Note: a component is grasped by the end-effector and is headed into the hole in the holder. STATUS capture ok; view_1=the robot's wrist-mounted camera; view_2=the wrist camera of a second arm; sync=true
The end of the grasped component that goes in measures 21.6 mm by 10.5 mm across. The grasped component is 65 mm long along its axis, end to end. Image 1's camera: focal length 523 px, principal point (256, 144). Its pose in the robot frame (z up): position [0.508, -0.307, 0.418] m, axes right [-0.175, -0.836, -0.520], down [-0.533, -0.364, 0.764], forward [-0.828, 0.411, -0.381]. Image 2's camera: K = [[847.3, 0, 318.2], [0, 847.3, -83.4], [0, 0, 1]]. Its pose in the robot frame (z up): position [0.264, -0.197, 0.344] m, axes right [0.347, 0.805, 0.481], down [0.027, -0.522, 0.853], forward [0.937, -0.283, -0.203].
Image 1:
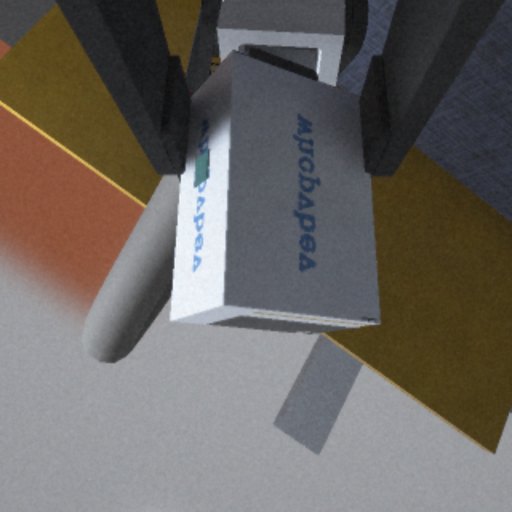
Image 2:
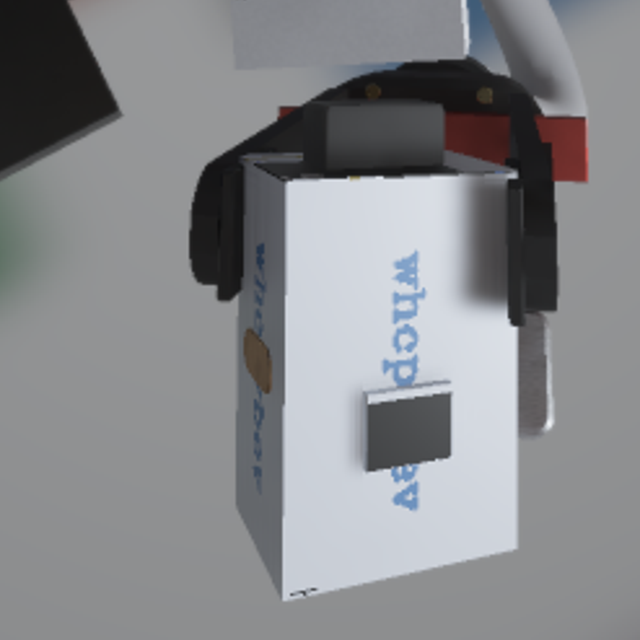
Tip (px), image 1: (275, 68)
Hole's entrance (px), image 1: (279, 60)
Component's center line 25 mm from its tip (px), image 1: (274, 151)
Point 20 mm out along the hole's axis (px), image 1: (274, 117)
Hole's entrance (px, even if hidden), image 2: (359, 55)
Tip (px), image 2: (373, 102)
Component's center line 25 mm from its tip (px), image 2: (372, 258)
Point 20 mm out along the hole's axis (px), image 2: (368, 181)
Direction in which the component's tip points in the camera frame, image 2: [0.02, -0.99, 0.13]
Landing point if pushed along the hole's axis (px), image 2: (369, 50)
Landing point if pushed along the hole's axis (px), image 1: (277, 44)
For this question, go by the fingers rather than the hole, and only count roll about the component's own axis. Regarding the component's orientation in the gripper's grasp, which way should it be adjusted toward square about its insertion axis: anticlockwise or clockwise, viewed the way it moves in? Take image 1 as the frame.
Anticlockwise
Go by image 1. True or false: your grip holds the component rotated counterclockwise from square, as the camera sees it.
False
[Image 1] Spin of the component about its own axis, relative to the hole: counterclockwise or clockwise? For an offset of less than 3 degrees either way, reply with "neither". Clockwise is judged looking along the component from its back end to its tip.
Clockwise
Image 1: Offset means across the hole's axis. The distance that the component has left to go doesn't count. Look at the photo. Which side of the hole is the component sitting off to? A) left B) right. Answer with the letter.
A
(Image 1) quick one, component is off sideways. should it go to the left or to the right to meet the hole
to the right
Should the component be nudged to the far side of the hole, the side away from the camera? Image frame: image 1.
Yes
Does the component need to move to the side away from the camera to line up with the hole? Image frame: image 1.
Yes
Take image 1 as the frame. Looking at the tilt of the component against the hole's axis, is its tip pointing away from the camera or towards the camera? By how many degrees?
5.1 degrees towards
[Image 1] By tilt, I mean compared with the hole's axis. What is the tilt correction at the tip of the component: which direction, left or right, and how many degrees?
Right, 4.4°
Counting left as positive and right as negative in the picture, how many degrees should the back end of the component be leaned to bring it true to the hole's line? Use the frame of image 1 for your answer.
4.4°
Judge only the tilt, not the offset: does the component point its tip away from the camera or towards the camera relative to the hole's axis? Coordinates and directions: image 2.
Away
